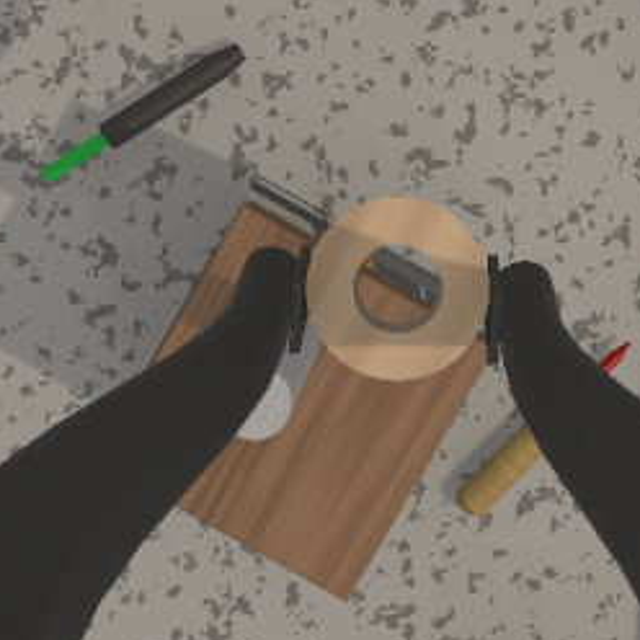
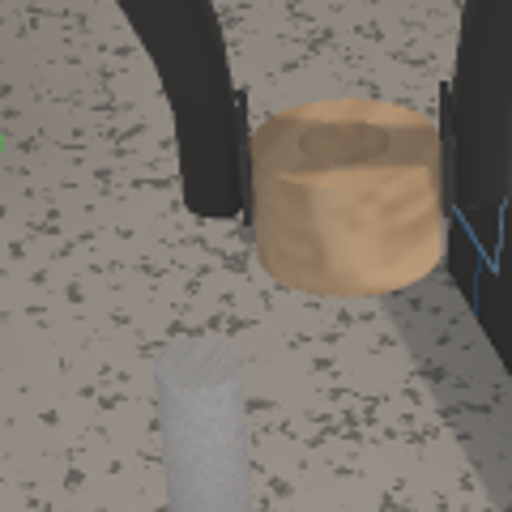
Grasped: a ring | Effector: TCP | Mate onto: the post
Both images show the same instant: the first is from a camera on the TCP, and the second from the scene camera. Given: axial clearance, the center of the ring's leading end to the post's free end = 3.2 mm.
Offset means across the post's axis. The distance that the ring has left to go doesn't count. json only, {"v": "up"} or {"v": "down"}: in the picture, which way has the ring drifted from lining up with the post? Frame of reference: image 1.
{"v": "up"}
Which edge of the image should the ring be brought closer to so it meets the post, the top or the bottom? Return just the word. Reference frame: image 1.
bottom
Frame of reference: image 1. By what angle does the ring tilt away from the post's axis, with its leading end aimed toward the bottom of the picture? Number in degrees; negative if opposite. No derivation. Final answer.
3
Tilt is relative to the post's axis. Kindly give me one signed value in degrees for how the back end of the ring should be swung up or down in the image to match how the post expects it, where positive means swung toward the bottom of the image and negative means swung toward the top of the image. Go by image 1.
+3°
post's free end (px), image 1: [254, 402]
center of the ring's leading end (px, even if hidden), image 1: [398, 282]
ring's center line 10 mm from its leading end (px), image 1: [397, 286]
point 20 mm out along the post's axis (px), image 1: [236, 432]
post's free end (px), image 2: [197, 363]
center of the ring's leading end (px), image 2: [349, 250]
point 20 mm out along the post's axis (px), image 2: [184, 227]
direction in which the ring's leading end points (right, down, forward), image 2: [0.01, 0.76, 0.65]
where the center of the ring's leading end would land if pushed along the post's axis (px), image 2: [350, 271]
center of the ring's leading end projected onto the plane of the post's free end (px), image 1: [398, 280]
